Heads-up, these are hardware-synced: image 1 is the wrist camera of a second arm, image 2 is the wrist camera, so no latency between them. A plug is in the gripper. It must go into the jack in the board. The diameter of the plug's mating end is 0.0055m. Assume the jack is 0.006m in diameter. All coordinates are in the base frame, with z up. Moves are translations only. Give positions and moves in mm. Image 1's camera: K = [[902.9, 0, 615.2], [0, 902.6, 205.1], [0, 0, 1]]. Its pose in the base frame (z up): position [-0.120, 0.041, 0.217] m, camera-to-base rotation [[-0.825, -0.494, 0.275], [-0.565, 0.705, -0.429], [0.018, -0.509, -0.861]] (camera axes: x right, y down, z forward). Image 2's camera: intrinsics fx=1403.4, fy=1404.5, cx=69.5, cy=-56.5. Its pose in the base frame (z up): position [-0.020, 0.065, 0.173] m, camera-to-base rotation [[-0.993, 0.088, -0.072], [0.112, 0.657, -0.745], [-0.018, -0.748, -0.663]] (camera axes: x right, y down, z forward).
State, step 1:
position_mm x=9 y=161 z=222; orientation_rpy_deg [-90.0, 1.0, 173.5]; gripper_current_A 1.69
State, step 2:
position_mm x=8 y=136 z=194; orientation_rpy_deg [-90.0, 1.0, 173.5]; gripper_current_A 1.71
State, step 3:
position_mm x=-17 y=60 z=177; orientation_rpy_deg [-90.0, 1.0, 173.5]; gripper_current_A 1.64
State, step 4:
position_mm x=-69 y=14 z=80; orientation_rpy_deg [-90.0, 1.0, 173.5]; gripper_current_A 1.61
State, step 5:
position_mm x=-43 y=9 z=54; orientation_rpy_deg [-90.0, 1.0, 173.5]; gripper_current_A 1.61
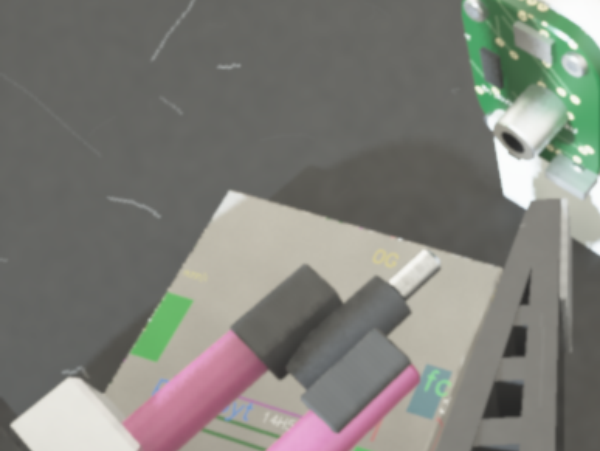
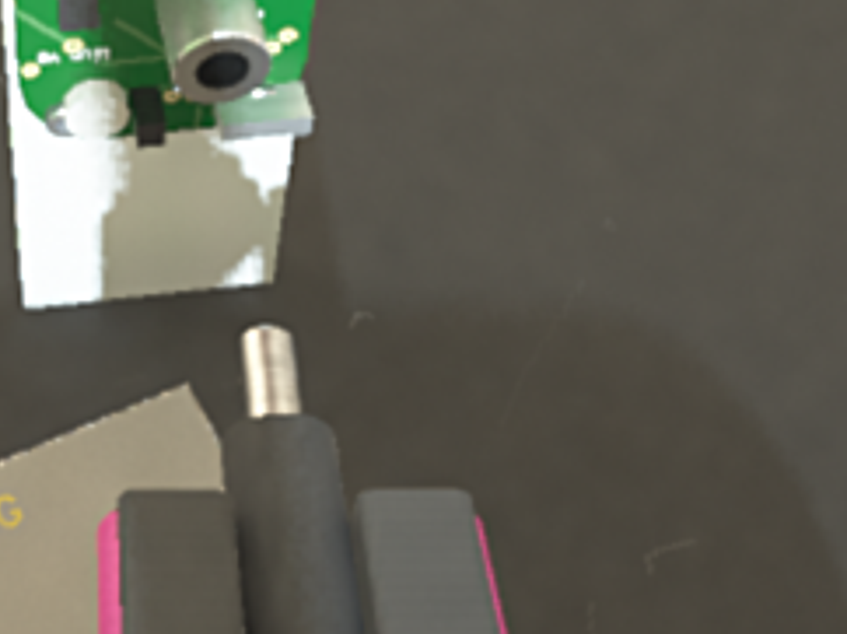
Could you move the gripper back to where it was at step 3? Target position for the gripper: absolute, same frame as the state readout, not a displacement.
x=-17 y=60 z=177
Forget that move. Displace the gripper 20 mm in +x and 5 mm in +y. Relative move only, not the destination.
x=20 y=5 z=0
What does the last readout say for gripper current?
1.61 A
